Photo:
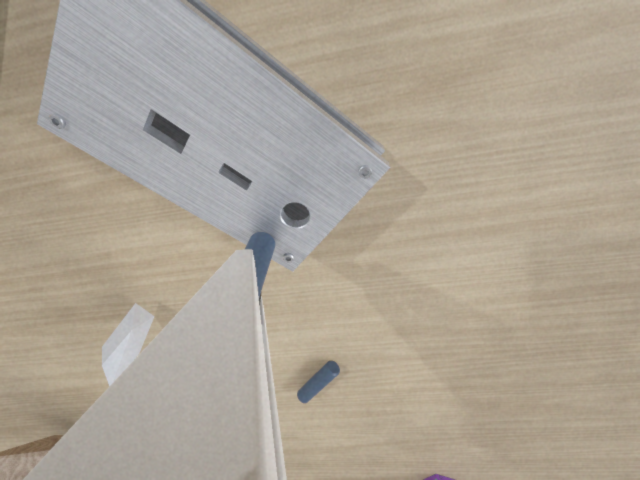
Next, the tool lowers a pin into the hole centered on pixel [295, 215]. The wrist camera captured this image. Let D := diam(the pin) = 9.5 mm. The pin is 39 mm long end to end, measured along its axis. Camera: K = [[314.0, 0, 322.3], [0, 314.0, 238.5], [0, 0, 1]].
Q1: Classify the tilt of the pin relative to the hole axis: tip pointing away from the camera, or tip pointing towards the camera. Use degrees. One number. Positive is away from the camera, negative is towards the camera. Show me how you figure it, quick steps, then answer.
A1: Tip at (262, 242)
10 mm back along its center line: (257, 256)
If it were straight, that would be at (256, 259)
The difference has a component of 3.0 px towards the camera
At about 2.27 px/mm, that's 3.0 / 2.27 = 1.3 mm
Its tail end leans asin(1.3 / 10) = 7° that way, so its tip points away from the camera
Answer: 7

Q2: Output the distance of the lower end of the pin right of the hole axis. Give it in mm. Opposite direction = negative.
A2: -8.1

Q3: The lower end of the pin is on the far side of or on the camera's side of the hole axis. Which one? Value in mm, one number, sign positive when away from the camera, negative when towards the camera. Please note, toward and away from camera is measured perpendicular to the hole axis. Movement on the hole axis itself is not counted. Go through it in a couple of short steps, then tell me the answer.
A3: Tip at (262, 242), hole at (295, 215)
Gap along the axis ≈ 0.7 mm
Pushed straight in, it lands at (263, 241)
Its miss has a component of 33.9 px away from the camera
Scale that way ≈ 2.33 px/mm
Offset = 33.9 / 2.33 = 14.5 mm
Answer: 14.5
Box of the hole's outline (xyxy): [280, 202, 309, 227]
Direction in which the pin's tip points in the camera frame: [0.02, -0.47, 0.88]
